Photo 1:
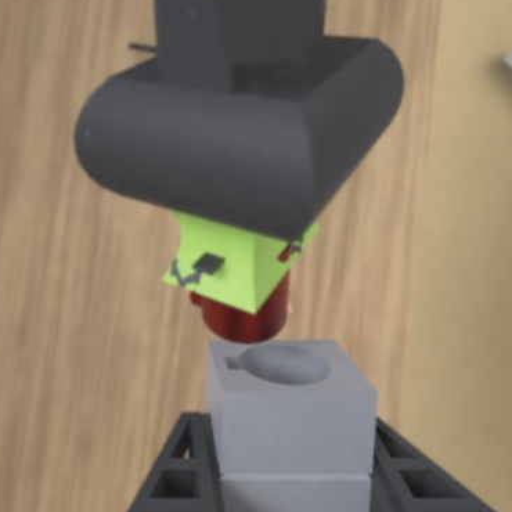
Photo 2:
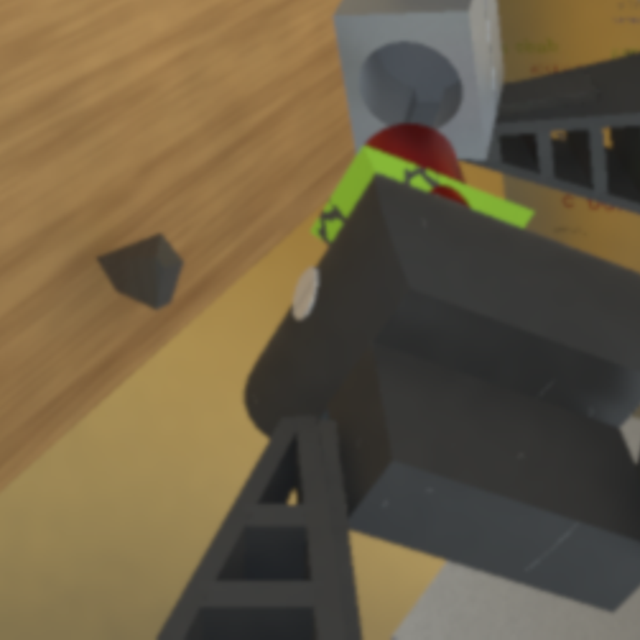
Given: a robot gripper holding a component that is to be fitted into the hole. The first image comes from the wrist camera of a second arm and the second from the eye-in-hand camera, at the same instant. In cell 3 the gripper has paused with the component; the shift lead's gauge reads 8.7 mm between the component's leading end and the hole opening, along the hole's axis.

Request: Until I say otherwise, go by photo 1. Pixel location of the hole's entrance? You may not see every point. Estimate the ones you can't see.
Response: (284,363)
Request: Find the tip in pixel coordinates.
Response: (243,315)
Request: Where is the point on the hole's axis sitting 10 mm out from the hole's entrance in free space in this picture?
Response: (286,308)
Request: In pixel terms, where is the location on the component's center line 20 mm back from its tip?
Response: (245,216)
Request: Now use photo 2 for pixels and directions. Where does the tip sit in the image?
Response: (405,162)
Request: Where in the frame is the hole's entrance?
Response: (409,88)
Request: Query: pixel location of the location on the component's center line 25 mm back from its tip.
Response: (438,284)
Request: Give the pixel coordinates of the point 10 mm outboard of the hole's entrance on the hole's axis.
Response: (396,123)
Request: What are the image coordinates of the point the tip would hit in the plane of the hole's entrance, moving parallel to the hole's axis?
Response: (415,130)
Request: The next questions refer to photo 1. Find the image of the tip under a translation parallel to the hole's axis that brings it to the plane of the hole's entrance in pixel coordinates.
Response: (242,363)
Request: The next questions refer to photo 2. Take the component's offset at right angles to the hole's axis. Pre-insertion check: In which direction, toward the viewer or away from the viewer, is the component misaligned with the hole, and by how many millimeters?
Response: Away from the viewer, 7 mm
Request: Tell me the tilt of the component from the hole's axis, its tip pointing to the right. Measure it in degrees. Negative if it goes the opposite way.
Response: -19
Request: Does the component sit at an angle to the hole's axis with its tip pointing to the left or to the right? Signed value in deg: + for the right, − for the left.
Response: -19
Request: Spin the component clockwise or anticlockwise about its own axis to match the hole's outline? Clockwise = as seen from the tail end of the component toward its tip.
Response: Anticlockwise
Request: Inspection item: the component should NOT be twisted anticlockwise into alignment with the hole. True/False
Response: False
